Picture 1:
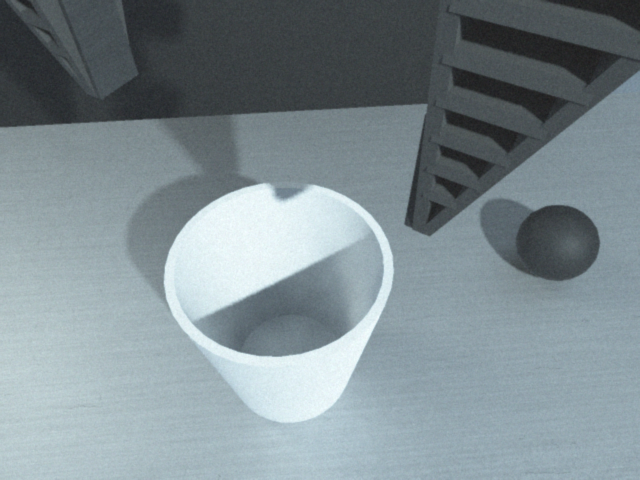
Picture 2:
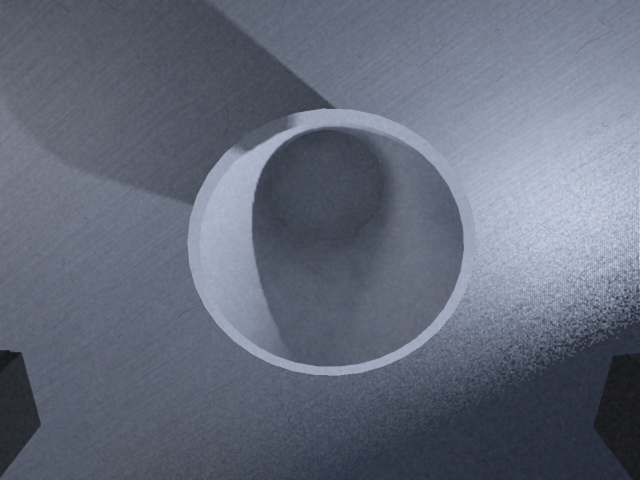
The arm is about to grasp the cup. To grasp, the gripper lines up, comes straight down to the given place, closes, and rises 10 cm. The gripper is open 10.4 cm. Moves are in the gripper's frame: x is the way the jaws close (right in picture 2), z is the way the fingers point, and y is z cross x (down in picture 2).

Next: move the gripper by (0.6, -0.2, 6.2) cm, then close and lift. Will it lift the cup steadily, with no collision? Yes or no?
Yes

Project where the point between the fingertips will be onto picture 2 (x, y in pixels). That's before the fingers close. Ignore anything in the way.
(336, 251)

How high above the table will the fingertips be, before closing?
8.4 cm

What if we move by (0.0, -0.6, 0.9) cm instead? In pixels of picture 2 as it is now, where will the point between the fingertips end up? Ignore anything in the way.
(318, 336)
